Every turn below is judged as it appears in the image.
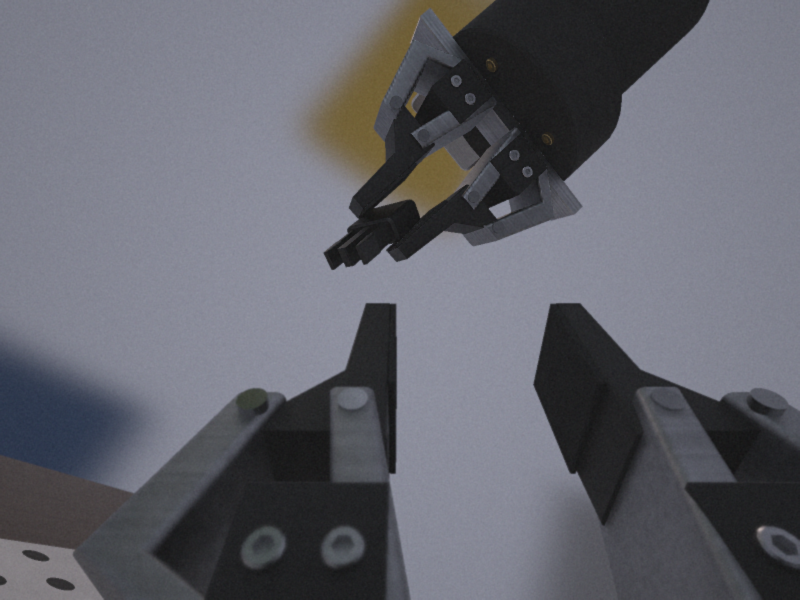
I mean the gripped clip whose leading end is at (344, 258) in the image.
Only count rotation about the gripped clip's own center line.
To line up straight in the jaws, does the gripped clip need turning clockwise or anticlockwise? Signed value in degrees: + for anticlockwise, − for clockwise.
+23.8
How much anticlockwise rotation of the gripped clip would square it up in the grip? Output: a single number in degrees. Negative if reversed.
+23.8
